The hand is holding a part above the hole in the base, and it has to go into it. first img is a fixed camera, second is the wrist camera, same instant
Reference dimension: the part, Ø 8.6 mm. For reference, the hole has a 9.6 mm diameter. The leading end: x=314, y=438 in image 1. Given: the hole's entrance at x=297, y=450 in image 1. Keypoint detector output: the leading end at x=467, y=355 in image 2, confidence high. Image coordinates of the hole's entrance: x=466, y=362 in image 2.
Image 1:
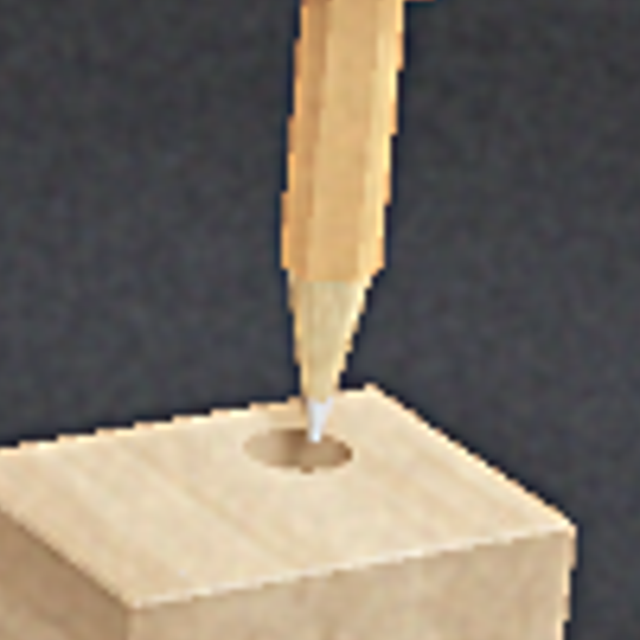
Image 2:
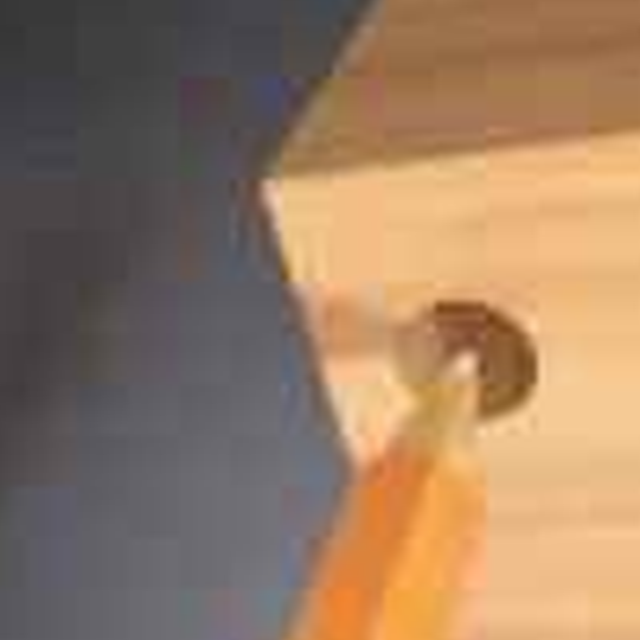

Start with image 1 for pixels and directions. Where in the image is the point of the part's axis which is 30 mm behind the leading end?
x=343, y=112
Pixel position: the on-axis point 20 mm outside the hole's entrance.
x=317, y=235
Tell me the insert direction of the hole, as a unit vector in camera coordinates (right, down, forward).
[-0.06, 0.86, 0.51]
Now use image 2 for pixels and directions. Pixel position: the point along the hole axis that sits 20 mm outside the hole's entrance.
x=400, y=558
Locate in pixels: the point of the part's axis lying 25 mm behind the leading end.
x=379, y=614
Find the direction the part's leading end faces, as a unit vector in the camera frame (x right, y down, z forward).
[0.23, -0.56, 0.80]
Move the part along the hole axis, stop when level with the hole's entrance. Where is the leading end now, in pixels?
x=470, y=346
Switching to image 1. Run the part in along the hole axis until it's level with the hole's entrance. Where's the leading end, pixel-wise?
x=313, y=450
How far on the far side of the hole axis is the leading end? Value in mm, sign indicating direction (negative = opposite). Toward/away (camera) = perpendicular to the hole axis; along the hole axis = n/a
0
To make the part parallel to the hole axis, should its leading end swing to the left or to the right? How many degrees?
0°
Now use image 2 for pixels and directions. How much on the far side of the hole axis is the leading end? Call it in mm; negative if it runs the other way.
-1
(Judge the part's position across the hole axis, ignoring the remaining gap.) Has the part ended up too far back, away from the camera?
No
